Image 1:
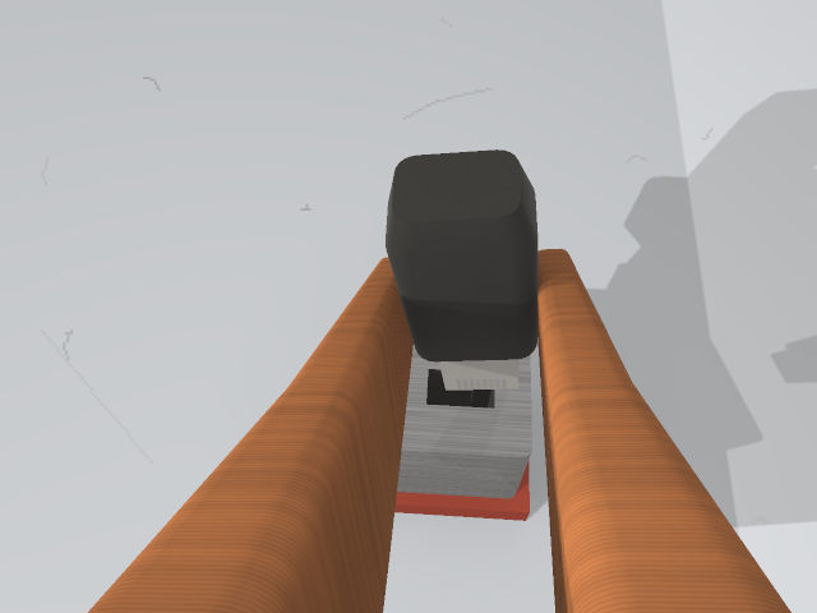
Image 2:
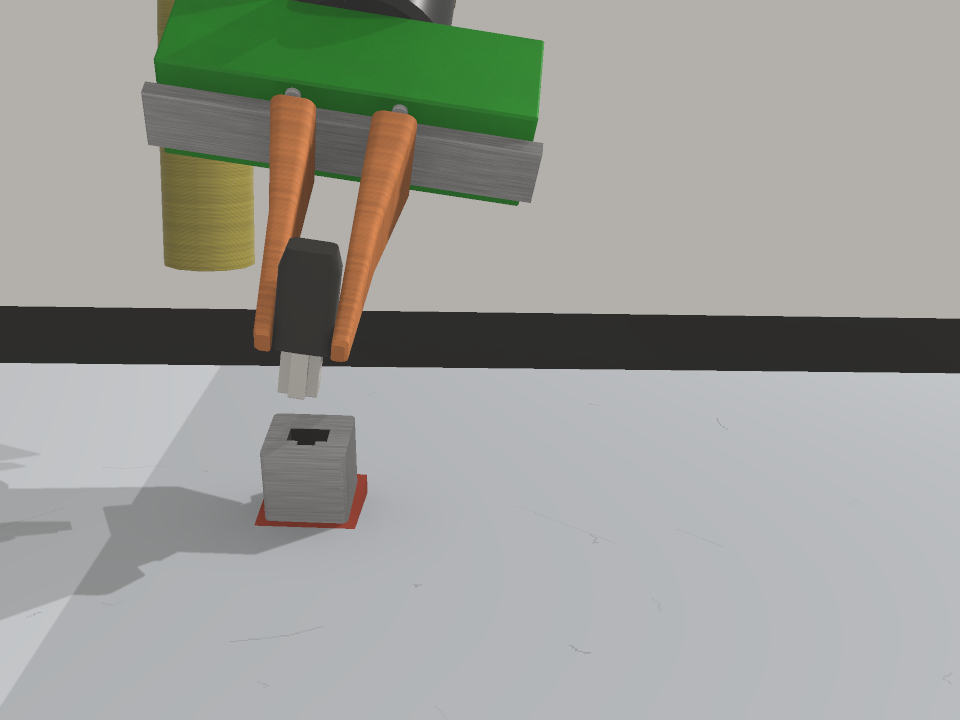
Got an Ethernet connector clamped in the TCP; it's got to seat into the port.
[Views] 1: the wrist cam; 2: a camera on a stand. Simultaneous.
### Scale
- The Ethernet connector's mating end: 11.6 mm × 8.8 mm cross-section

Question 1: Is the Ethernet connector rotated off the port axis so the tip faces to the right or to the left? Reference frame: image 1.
right
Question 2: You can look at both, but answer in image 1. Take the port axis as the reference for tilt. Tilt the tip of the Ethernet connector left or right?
Left
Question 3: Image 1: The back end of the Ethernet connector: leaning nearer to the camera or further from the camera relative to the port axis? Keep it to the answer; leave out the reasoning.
nearer
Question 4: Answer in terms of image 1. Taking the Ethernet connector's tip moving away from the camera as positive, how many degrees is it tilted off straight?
1.6°
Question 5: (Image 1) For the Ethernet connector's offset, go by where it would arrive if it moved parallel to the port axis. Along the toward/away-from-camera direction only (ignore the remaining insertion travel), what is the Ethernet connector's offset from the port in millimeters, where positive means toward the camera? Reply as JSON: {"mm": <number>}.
{"mm": 2.9}
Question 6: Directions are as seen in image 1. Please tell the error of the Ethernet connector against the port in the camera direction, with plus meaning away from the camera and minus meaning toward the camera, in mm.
-2.9 mm
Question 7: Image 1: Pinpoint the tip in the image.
(482, 371)
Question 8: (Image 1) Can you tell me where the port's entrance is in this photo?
(460, 388)
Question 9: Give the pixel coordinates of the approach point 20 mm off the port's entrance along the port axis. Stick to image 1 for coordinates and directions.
(467, 333)
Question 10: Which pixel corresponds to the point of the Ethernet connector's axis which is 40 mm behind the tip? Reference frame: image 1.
(460, 220)
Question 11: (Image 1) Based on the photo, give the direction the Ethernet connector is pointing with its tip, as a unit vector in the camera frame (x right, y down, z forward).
[0.14, 0.51, 0.85]
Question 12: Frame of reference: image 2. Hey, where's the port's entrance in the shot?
(308, 434)
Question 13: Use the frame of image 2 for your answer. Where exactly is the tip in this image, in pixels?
(298, 390)
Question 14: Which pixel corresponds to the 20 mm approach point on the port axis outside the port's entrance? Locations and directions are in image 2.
(305, 376)
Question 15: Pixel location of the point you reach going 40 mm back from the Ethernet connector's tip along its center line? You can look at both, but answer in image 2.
(310, 266)
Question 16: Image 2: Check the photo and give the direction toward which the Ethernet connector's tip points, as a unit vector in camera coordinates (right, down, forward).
[-0.15, 0.88, 0.45]
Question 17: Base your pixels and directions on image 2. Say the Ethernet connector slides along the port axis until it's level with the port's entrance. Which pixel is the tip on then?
(301, 429)
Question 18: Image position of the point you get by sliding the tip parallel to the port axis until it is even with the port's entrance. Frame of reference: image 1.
(476, 405)
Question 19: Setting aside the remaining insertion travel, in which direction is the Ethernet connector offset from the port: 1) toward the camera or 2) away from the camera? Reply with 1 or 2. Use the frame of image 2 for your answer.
2
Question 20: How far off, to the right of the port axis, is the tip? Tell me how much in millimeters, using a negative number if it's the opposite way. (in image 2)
-2.1
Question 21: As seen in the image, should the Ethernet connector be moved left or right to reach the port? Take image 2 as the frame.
Right
